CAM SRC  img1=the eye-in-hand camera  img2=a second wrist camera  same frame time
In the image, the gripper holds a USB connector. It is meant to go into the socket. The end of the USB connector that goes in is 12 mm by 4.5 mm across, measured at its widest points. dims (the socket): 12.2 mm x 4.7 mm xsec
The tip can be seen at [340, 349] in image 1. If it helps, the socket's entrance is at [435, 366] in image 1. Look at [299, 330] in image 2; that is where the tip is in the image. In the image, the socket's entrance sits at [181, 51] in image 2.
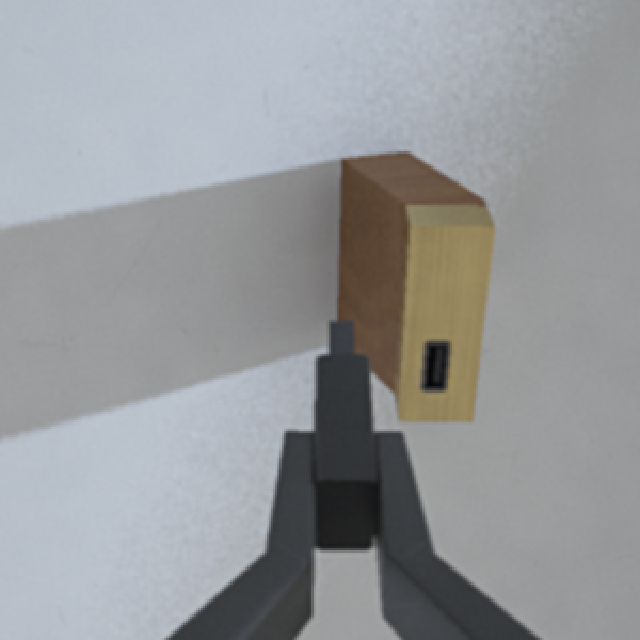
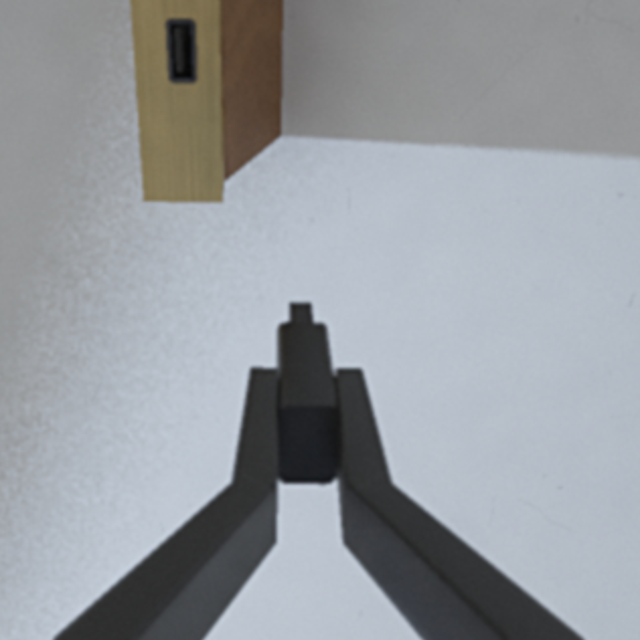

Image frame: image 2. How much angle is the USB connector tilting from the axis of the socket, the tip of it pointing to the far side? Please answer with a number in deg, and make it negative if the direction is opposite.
6
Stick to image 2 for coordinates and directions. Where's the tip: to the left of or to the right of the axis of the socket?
Right
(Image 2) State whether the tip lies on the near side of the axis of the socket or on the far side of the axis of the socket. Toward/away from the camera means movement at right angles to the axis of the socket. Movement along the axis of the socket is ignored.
Far side
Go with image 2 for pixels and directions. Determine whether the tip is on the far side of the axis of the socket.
Yes
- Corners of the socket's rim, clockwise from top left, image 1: [428, 344], [447, 344], [443, 388], [424, 388]
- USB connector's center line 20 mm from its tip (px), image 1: [342, 415]
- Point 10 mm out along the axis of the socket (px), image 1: [439, 386]
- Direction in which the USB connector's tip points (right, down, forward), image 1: [-0.01, -0.64, 0.77]
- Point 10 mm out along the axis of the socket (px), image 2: [178, 63]
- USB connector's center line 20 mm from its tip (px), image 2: [303, 375]
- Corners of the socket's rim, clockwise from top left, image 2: [170, 22], [191, 23], [193, 79], [172, 78]
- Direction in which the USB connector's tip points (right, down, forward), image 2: [-0.02, -0.47, 0.88]
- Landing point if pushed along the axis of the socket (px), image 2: [294, 203]
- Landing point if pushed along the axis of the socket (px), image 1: [333, 224]
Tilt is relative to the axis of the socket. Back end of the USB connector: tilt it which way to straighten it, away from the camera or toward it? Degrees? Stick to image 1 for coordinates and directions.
Toward the camera, 6°
